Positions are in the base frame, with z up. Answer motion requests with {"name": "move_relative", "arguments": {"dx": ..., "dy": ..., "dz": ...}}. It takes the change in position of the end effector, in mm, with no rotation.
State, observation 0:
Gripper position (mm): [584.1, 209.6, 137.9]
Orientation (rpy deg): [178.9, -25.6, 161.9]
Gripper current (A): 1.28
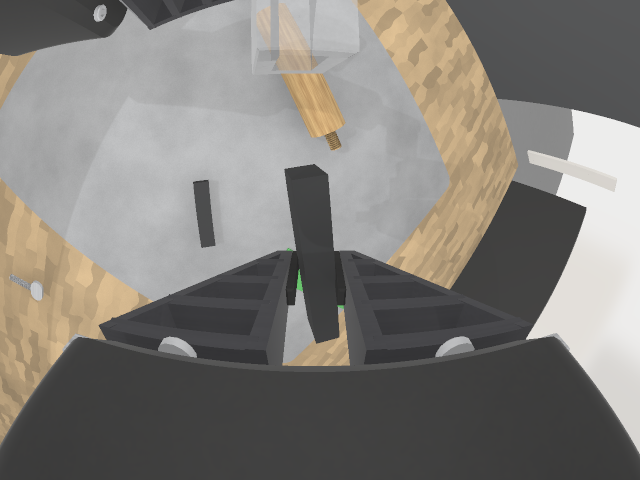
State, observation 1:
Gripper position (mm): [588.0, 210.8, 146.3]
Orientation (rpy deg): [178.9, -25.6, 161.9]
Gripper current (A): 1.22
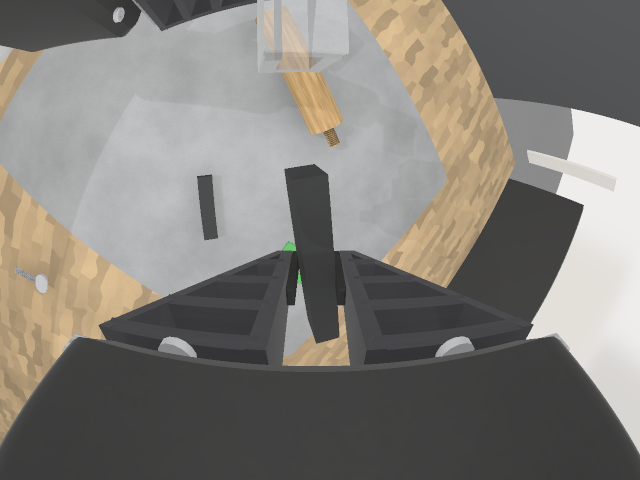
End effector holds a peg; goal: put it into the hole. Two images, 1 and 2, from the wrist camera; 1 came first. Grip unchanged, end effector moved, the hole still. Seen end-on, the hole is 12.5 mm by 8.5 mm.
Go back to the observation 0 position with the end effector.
{"name": "move_relative", "arguments": {"dx": -3.9, "dy": -1.2, "dz": -8.4}}
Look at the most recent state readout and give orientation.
[178.9, -25.6, 161.9]
